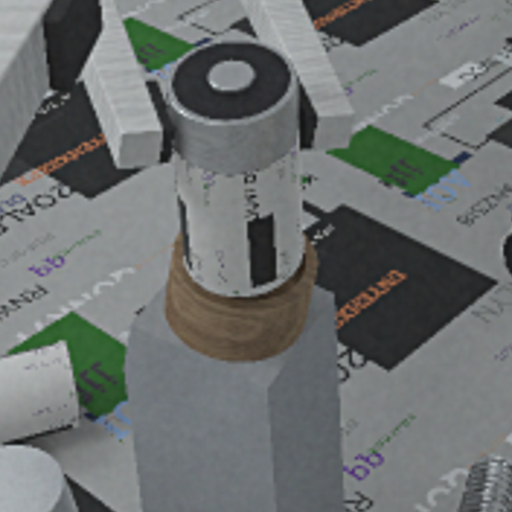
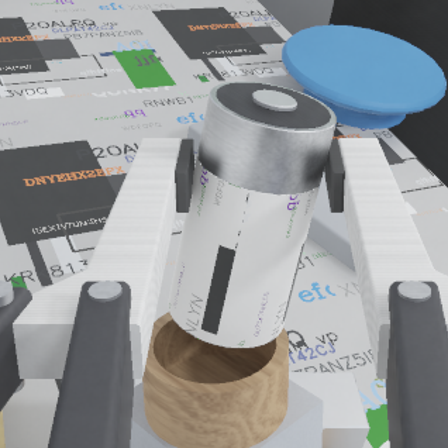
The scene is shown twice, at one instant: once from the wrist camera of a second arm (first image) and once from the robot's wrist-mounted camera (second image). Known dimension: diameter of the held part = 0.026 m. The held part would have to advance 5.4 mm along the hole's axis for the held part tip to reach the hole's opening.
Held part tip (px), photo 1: [244, 251]
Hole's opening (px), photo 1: [246, 256]
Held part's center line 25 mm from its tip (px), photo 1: [238, 169]
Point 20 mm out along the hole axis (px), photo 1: [259, 188]
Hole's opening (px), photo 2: [215, 342]
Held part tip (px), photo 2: [226, 312]
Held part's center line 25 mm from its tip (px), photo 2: [248, 213]
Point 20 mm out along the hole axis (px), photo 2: [213, 264]
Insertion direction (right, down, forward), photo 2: [0.00, 0.92, 0.39]
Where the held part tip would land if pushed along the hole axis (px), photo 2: [226, 332]
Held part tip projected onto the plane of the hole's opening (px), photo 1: [240, 269]
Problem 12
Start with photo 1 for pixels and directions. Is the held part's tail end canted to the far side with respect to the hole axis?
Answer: No
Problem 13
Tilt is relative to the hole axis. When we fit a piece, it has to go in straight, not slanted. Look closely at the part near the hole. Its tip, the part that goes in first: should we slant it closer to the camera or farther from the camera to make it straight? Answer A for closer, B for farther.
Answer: A
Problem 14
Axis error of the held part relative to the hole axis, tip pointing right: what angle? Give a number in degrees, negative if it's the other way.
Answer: 10
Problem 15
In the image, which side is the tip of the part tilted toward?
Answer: Right
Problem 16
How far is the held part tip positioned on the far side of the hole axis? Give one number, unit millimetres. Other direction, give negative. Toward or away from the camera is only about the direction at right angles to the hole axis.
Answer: -4
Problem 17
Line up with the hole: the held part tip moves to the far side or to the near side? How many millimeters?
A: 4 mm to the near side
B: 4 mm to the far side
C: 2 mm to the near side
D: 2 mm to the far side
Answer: B
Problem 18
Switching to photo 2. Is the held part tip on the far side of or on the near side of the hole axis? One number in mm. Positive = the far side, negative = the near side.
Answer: 4
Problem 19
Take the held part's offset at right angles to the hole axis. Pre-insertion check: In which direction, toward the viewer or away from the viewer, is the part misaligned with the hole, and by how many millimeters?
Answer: Away from the viewer, 4 mm
